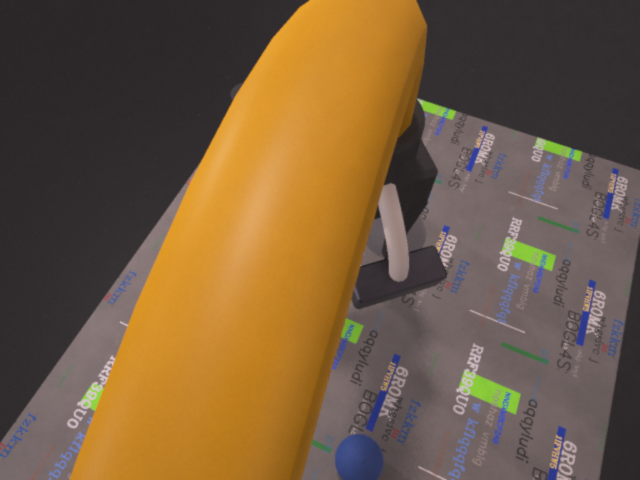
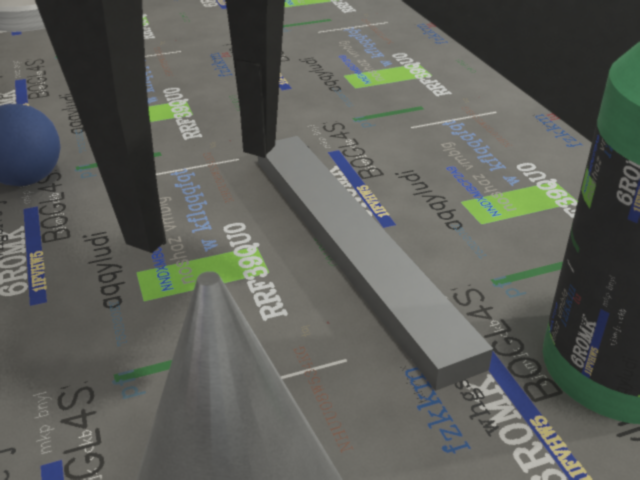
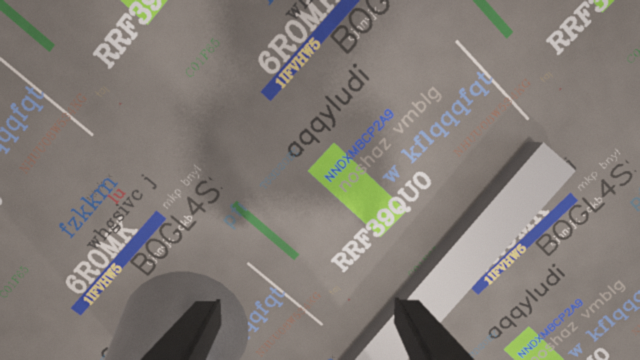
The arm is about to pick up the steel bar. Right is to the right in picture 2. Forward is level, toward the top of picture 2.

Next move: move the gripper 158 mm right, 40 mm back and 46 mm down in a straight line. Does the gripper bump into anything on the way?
Yes
